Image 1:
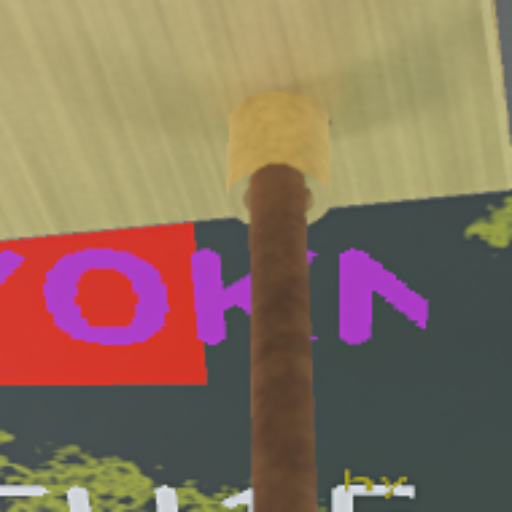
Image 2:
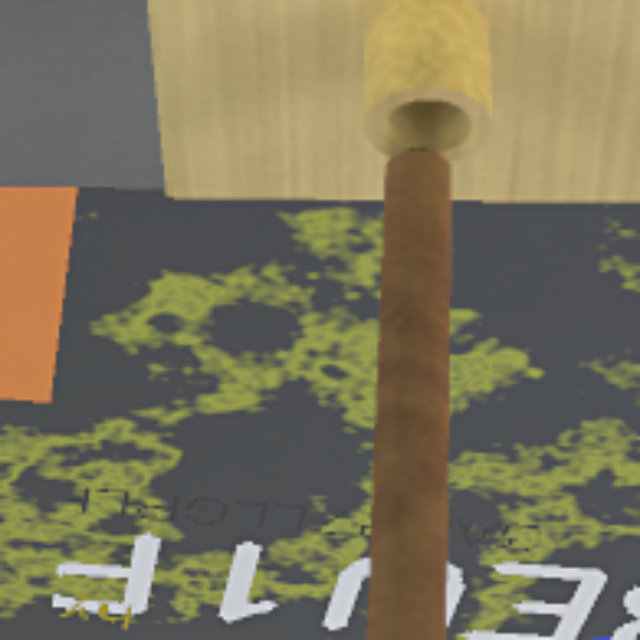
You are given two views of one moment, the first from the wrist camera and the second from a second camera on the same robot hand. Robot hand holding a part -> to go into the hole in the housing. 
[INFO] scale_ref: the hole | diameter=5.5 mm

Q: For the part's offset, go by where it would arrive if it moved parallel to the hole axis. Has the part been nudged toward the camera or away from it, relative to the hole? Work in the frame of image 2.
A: Away from it
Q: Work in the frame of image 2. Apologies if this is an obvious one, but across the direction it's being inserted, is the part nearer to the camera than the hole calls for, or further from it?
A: further
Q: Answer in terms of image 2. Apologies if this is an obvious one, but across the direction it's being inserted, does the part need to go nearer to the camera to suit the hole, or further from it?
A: nearer
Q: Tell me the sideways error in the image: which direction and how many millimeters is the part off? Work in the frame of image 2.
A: Left, 1 mm
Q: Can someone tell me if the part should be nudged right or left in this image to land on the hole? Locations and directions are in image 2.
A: It should be nudged right.
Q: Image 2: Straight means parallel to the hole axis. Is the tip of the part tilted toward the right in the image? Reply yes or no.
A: yes
